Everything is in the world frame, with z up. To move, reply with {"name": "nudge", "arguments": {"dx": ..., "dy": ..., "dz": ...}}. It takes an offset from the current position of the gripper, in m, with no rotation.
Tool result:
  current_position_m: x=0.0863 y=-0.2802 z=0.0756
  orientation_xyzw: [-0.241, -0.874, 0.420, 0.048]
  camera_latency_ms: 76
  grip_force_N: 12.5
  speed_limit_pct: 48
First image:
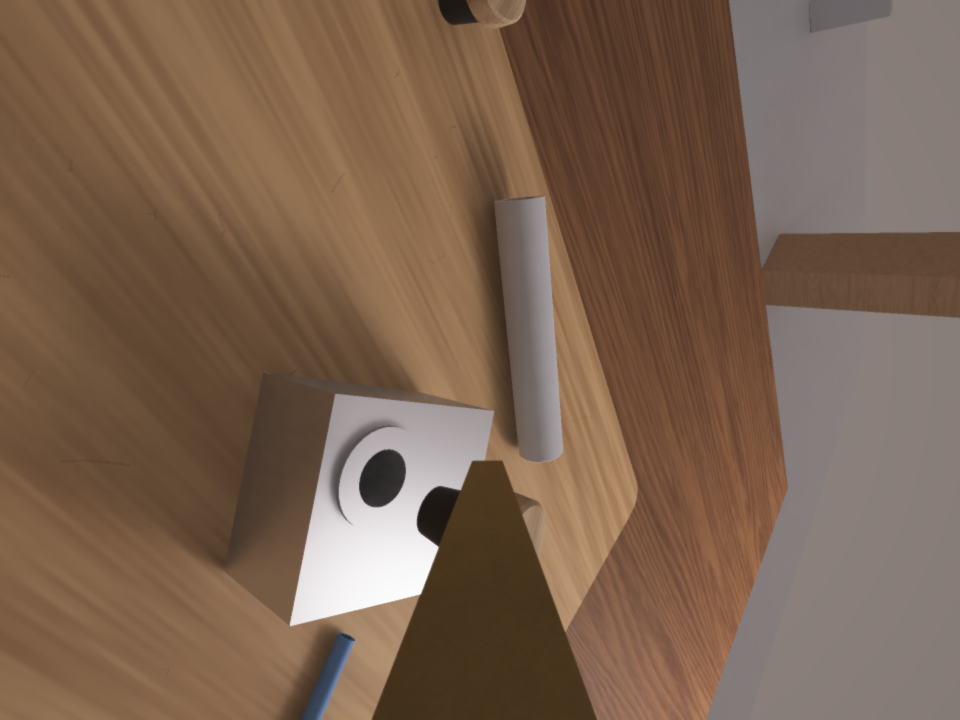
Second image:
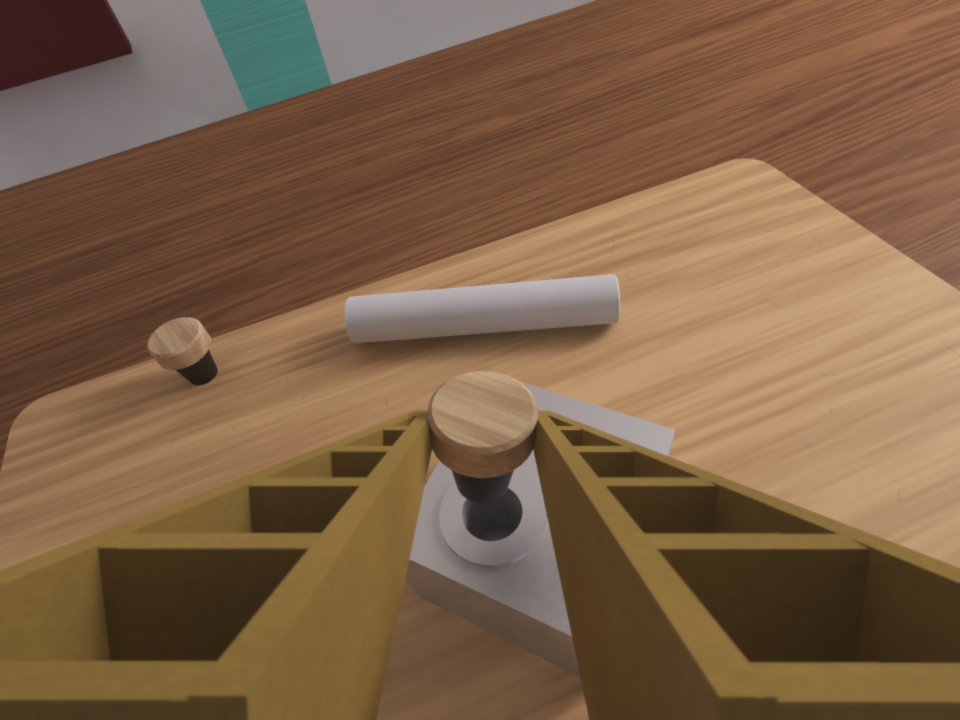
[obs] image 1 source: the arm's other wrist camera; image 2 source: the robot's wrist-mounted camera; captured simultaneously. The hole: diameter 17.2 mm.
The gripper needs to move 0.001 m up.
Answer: {"name": "nudge", "arguments": {"dx": 0.0000, "dy": 0.0000, "dz": 0.0010}}
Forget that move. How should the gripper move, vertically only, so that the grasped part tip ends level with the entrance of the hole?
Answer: {"name": "nudge", "arguments": {"dx": 0.0000, "dy": 0.0000, "dz": -0.0242}}
